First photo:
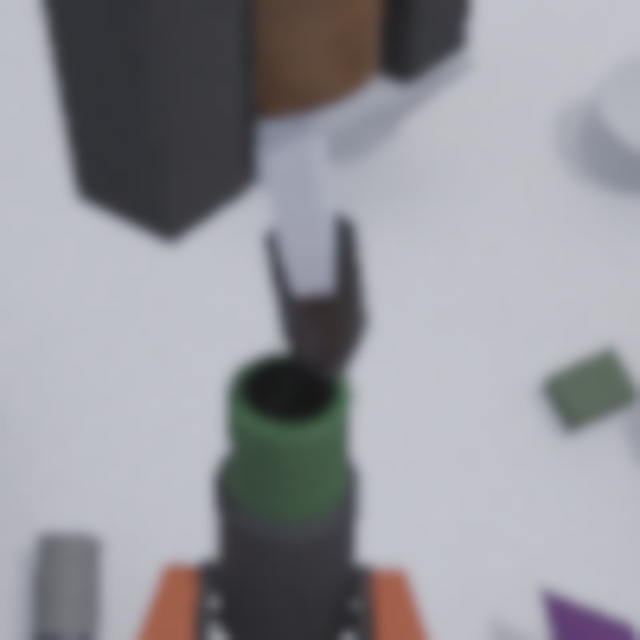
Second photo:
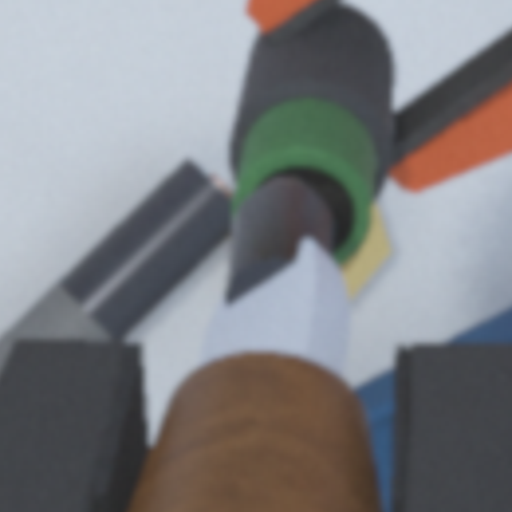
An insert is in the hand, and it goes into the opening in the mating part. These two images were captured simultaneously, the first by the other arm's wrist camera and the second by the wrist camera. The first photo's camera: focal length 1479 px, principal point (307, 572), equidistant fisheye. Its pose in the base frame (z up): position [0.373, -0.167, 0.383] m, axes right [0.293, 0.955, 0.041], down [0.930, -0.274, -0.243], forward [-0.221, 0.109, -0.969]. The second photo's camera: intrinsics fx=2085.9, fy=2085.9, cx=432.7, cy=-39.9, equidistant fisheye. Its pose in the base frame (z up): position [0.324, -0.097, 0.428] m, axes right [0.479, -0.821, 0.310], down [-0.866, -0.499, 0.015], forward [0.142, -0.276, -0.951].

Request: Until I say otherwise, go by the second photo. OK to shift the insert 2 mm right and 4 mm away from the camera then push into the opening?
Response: No. Tilt the insert's rear end 2° left and 12° towards the camera, pivoting on its tip. Then make that move, and guide it straight in.
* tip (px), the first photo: (331, 365)
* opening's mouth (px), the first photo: (289, 389)
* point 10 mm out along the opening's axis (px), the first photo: (291, 311)
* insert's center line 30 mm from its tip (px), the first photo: (283, 69)
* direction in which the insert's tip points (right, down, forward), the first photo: [0.14, 0.71, 0.69]
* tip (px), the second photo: (286, 195)
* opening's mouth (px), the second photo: (302, 214)
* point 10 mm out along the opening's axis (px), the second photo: (295, 264)
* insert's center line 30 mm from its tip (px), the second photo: (266, 435)
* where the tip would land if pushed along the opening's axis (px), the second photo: (290, 172)
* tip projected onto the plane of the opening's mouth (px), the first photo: (329, 404)
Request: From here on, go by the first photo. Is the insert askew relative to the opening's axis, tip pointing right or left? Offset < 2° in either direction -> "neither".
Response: right
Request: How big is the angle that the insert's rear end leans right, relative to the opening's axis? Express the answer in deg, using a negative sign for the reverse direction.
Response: -10
